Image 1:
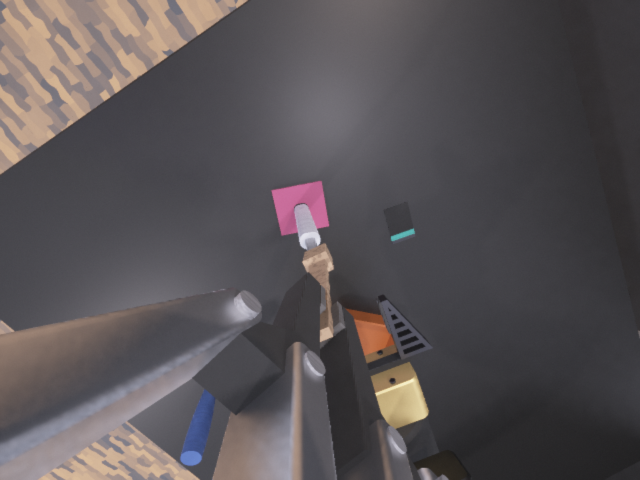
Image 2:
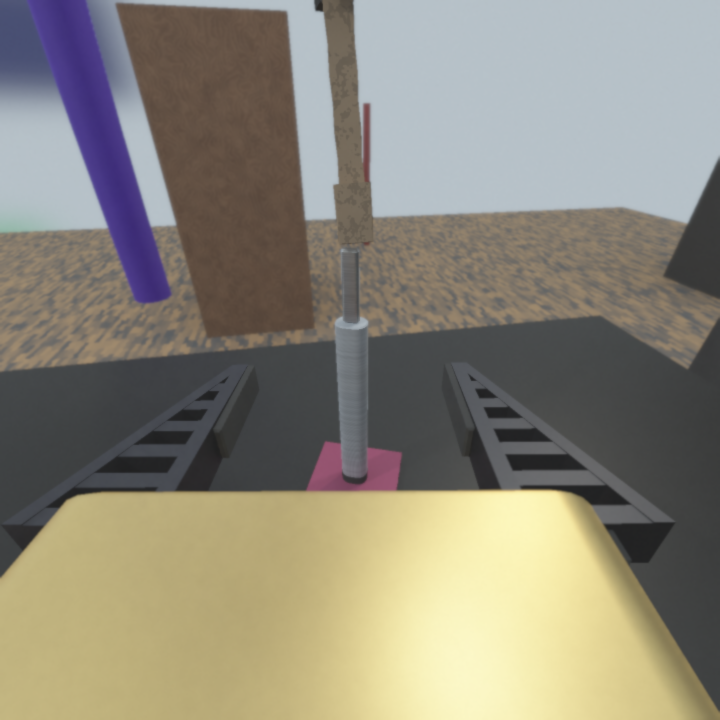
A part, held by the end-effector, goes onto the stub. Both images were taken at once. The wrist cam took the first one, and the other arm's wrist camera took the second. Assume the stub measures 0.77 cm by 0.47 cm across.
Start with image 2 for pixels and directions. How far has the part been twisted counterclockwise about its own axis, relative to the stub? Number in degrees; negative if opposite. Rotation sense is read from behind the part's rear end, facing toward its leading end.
14
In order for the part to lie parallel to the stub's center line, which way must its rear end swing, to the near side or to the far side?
near side
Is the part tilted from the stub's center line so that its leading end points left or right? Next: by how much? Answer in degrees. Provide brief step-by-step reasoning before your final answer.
Leading end at [356, 241]
50 mm back along its center line: [344, 89]
If it were straight, that would be at [353, 84]
The difference has a component of 9.5 px left
At about 3.0 px/mm, that's 9.5 / 3.0 = 3.2 mm
Its rear end leans asin(3.2 / 50) = 4° that way, so its leading end points right
=> 4° right
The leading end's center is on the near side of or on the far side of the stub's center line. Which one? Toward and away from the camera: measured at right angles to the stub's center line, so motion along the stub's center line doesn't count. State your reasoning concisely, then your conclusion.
Image 2: leading end at [356, 241], stub at [349, 248]
Image 1: leading end at [318, 255], stub at [314, 257]
Let g be the gap along the axis, d the offset away from image 2's camera, and s the offset to the right in image 2
s ≈ 2.5 mm
In image 2 it looks 2.5 mm out along the axis: 0.96 g + 0.28 d = 2.5
In image 1 it looks -0.6 mm out along the axis: 0.38 g - 0.91 d - 0.13 s = -0.6
Solving: g = 2.2 mm, d = 1.2 mm
=> far side
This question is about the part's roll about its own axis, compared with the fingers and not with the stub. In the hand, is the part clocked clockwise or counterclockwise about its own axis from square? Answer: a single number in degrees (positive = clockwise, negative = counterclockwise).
19
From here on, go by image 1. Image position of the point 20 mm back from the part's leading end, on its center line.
[318, 264]
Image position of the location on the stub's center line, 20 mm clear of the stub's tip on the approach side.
[318, 271]
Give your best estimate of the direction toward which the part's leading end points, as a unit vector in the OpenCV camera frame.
[0.00, -0.20, 0.98]
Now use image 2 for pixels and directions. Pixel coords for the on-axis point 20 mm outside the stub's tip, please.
[348, 194]
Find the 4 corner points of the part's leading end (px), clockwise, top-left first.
[338, 241], [372, 239], [374, 242], [338, 244]
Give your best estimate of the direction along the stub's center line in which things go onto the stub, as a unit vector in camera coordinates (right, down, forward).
[0.00, 0.83, 0.56]
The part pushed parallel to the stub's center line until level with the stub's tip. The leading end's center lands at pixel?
[356, 247]
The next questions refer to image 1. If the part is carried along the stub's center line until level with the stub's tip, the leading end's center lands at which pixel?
[317, 254]
